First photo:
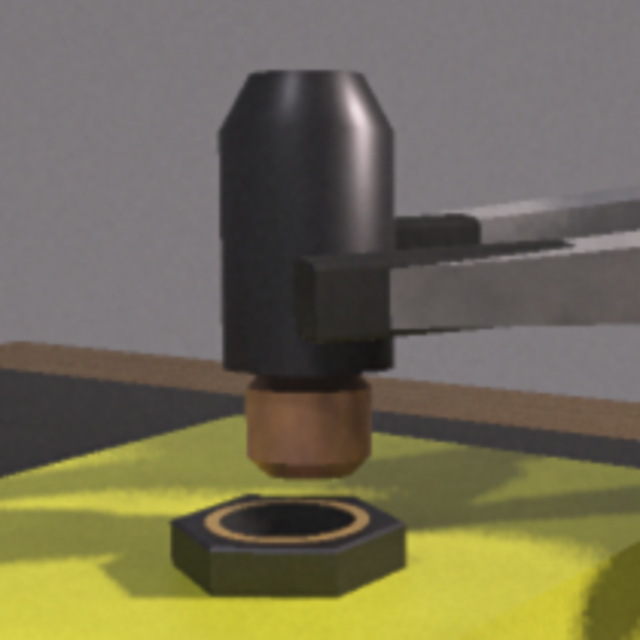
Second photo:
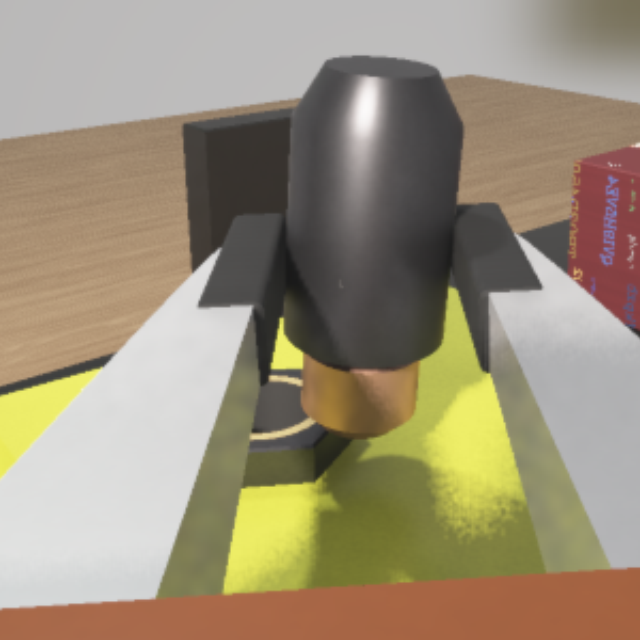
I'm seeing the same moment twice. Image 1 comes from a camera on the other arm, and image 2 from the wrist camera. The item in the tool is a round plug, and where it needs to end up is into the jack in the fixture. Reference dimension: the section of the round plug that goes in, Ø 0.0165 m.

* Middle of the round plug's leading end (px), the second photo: [357, 417]
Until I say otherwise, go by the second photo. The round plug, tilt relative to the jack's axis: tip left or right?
Left
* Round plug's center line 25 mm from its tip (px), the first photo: [307, 282]
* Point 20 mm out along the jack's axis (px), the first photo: [283, 358]
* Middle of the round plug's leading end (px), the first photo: [309, 473]
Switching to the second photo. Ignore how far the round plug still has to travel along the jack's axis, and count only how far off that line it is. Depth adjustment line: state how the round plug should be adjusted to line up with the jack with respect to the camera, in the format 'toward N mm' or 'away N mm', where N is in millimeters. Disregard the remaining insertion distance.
away 8.4 mm
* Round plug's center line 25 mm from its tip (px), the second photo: [368, 256]
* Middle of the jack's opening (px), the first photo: [287, 519]
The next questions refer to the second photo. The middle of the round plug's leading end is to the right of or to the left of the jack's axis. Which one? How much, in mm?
14.1 mm right
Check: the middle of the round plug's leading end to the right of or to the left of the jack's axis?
Right
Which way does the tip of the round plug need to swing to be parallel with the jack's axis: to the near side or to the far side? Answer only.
Near side
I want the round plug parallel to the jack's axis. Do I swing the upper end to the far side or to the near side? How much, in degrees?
2 degrees to the far side
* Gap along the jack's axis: 1.9 mm
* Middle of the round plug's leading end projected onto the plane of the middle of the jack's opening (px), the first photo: [309, 487]
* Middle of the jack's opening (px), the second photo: [261, 405]
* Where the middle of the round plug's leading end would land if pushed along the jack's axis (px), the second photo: [357, 429]
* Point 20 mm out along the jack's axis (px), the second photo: [255, 282]
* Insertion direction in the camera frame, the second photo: [0.00, 0.96, 0.29]
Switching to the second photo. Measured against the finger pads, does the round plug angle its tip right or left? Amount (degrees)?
6 degrees left
